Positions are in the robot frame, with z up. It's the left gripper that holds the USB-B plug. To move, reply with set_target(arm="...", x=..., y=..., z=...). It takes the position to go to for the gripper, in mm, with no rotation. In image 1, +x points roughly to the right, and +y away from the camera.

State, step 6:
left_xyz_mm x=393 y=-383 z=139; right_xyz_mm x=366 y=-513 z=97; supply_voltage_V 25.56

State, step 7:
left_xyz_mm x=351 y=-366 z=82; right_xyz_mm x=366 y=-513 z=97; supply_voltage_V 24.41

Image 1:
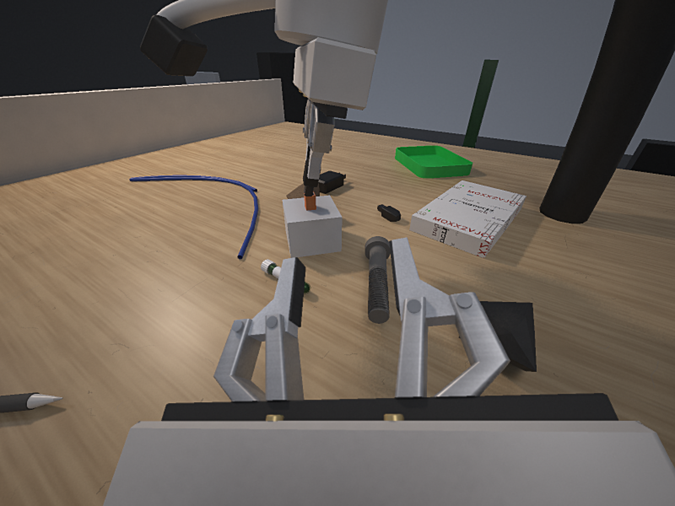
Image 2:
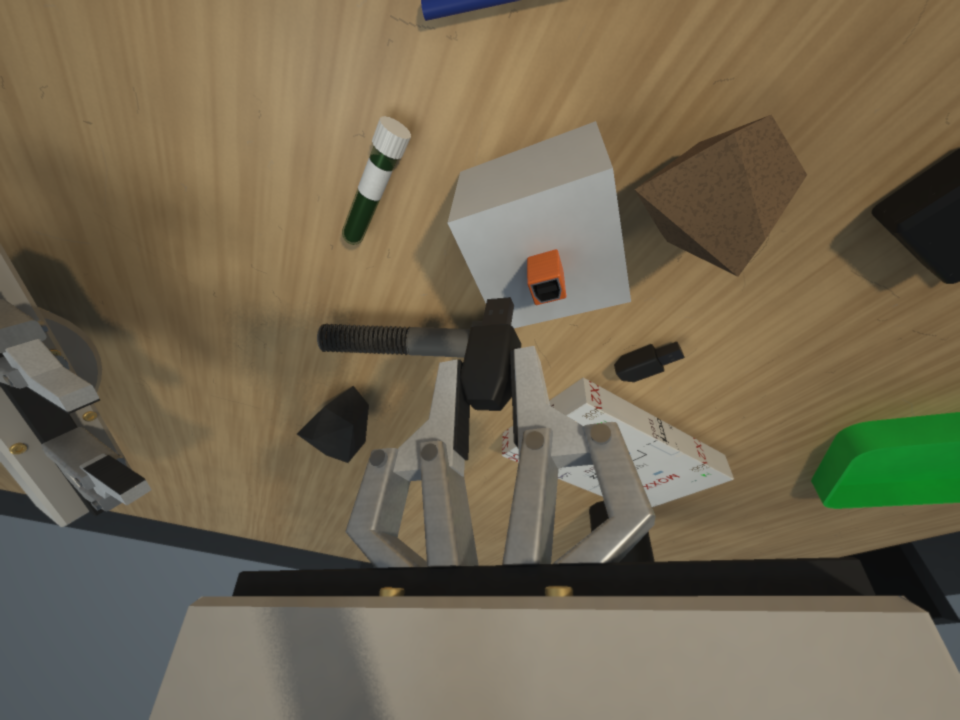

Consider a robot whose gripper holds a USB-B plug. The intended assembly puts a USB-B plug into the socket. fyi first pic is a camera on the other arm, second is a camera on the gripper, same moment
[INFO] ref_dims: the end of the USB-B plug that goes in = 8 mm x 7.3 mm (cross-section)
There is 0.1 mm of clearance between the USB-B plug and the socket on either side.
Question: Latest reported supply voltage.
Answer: 24.41 V
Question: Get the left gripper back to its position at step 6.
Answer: set_target(arm="left", x=393, y=-383, z=139)
